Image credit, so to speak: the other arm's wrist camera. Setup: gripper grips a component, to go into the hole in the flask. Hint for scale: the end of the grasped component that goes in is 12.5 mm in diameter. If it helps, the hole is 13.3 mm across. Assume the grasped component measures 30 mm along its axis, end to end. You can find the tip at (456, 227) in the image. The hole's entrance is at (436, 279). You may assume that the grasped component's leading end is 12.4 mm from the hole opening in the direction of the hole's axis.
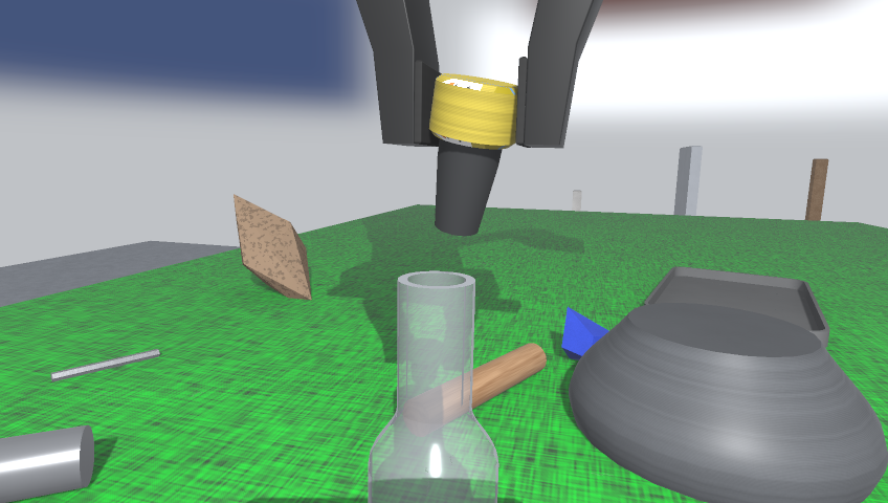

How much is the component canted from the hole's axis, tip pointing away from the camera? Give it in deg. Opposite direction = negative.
14
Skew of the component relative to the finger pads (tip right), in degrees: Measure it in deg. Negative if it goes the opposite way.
-11
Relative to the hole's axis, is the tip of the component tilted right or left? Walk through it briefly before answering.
Tip at (456, 227)
30 mm back along its center line: (481, 81)
If it were straight, that would be at (459, 81)
The difference has a component of 20.4 px right
At about 5.07 px/mm, that's 20.4 / 5.07 = 4.0 mm
Its upper end leans asin(4.0 / 30) = 8° that way, so its tip points left
Answer: Left
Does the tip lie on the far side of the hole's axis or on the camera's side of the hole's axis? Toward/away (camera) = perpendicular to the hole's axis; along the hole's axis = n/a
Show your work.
Tip at (456, 227), hole at (436, 279)
Gap along the axis ≈ 12.4 mm
Pushed straight in, it lands at (455, 284)
Its miss has a component of 4.4 px towards the camera
Scale that way ≈ 1.04 px/mm
Offset = 4.4 / 1.04 = 4.2 mm
Answer: Camera's side
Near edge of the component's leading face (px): (455, 235)
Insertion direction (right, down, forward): [-0.02, 0.99, 0.16]
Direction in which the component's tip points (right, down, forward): [-0.15, 0.91, 0.38]
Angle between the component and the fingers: 16°
